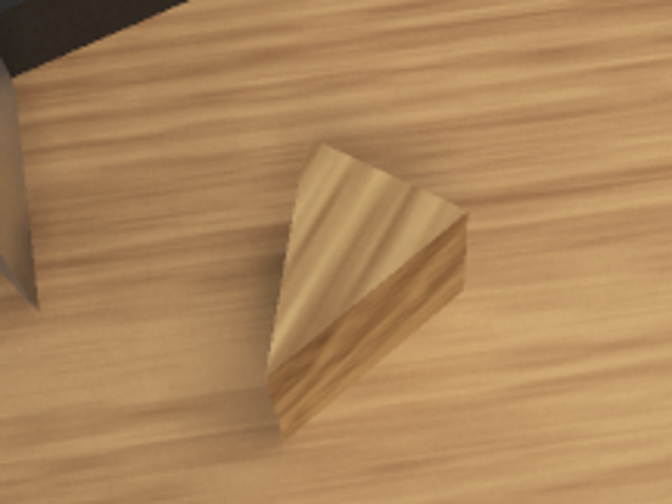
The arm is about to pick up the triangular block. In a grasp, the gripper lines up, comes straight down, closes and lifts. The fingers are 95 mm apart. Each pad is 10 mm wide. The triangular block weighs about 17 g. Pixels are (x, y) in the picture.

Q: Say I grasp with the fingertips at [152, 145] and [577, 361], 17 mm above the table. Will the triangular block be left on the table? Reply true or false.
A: false
